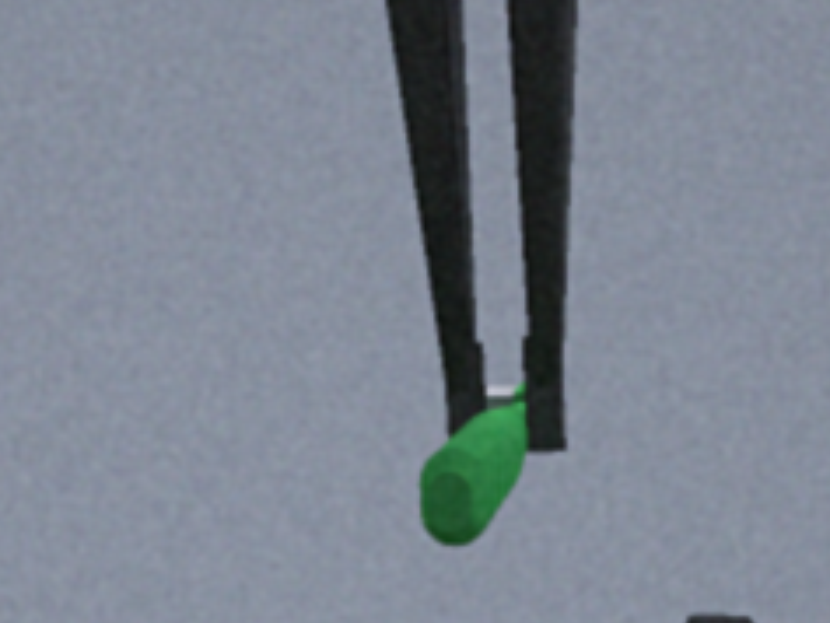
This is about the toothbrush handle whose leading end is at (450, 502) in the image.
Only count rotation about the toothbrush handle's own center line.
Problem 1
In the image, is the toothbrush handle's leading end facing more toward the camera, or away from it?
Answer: toward
